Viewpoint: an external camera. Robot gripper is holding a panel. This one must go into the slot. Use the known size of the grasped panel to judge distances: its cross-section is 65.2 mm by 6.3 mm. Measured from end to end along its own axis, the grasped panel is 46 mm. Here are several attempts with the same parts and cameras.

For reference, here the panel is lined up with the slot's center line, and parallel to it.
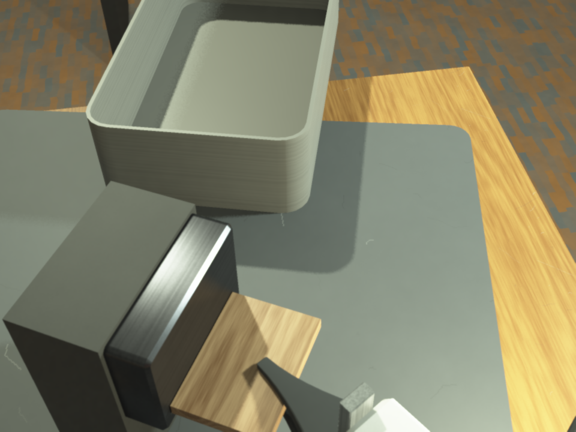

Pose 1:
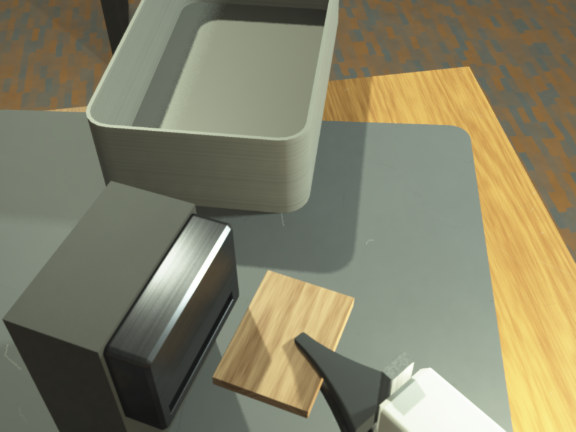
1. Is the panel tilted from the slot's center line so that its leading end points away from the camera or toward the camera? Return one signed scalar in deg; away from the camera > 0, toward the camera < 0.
-2

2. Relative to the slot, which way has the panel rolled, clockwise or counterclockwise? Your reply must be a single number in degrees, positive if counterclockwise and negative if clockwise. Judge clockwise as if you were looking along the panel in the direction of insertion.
0

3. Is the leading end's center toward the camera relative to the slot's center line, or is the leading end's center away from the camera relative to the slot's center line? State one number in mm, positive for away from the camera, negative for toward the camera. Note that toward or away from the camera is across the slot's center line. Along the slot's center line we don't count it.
13

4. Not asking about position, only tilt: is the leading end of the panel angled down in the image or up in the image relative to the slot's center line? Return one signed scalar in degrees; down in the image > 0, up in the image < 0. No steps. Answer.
-1

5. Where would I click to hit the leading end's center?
[241, 323]

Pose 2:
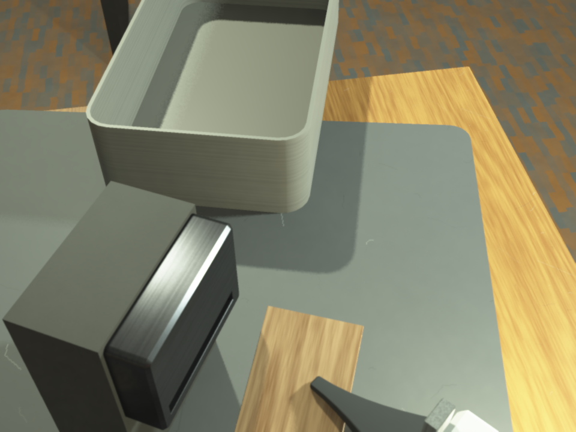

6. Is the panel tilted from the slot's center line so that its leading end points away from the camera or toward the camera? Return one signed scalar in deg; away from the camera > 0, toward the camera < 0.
-6

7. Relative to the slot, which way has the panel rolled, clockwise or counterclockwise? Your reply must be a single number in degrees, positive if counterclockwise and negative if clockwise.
14

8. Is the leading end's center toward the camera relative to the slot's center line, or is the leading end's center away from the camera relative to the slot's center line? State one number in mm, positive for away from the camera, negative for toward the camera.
2

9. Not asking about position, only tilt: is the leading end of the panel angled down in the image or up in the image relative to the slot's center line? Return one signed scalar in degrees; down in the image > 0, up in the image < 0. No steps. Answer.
6

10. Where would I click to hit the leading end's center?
[250, 373]

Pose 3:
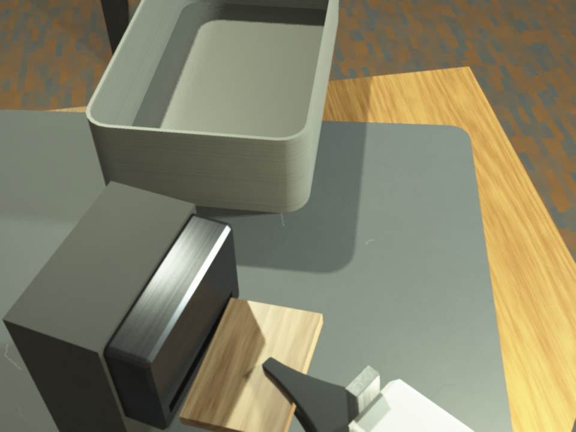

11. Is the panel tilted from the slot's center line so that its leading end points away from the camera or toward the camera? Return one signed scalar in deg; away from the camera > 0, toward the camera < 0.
2

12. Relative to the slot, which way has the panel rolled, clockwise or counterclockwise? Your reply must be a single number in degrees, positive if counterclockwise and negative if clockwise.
0

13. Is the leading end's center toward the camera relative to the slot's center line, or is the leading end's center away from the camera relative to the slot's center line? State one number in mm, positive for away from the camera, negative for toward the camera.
-2

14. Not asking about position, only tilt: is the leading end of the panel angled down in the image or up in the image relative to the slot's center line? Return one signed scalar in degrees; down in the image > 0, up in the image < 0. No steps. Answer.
6

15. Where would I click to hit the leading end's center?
[207, 357]
